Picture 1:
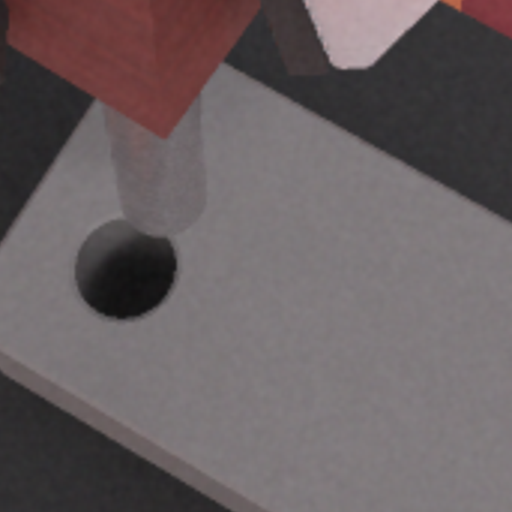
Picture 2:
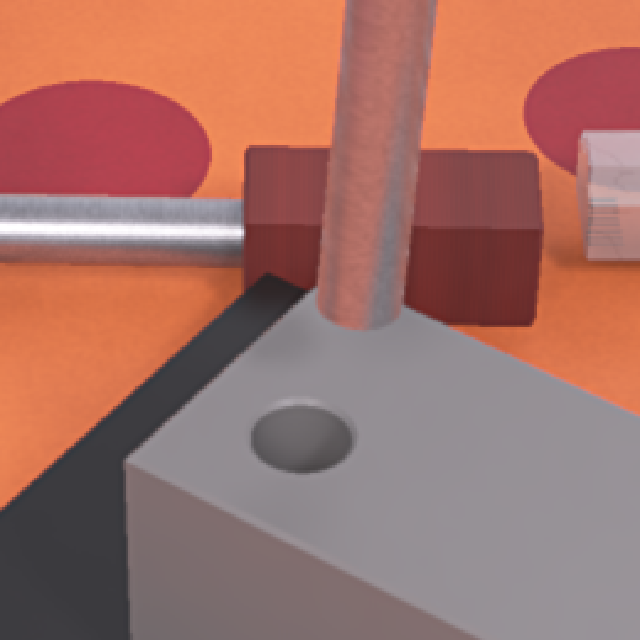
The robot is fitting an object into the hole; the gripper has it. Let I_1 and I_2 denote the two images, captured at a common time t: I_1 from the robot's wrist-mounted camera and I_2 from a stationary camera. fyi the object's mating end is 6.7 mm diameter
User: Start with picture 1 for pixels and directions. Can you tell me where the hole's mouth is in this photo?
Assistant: [125, 266]
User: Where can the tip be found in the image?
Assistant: [163, 193]
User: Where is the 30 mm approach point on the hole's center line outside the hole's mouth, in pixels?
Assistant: [71, 167]
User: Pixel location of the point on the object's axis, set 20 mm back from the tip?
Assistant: [151, 97]
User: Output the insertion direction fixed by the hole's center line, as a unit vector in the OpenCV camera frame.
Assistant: [-0.05, 0.42, 0.91]
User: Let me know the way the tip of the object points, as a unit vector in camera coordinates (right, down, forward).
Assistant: [-0.10, 0.49, 0.87]
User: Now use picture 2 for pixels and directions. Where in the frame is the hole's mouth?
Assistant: [301, 435]
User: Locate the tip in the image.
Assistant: [358, 304]
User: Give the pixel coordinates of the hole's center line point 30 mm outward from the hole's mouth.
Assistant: [307, 124]
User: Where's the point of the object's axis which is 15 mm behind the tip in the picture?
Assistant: [376, 138]
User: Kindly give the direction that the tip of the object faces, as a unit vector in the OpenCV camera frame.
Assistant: [-0.10, 0.69, 0.72]
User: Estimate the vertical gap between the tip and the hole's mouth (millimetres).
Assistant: 11
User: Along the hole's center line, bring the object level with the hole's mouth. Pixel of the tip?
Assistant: [354, 413]
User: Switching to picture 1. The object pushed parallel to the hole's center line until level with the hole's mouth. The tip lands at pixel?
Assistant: [177, 228]
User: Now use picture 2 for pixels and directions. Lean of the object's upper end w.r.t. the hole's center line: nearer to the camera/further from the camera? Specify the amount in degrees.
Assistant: 4 deg further
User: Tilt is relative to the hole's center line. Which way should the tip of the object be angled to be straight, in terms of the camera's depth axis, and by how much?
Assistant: Away from the camera, 4°
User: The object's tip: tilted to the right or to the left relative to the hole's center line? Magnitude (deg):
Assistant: 3 deg left
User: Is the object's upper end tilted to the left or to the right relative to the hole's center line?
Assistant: Right
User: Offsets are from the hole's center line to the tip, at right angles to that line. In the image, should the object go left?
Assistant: Yes
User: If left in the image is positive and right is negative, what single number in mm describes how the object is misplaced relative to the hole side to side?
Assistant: -4 mm
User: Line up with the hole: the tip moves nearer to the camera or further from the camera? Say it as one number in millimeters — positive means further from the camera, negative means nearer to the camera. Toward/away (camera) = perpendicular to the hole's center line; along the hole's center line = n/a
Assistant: -3
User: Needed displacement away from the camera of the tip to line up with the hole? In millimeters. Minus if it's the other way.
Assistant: -3
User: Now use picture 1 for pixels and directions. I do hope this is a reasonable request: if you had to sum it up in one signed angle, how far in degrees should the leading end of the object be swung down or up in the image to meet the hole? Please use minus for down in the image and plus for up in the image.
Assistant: +4°
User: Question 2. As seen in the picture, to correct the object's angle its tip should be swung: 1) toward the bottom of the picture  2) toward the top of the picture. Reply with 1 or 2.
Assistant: 2
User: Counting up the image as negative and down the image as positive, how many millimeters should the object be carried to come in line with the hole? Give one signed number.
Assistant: +3 mm
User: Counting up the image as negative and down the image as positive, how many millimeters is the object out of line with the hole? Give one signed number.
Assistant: -3 mm
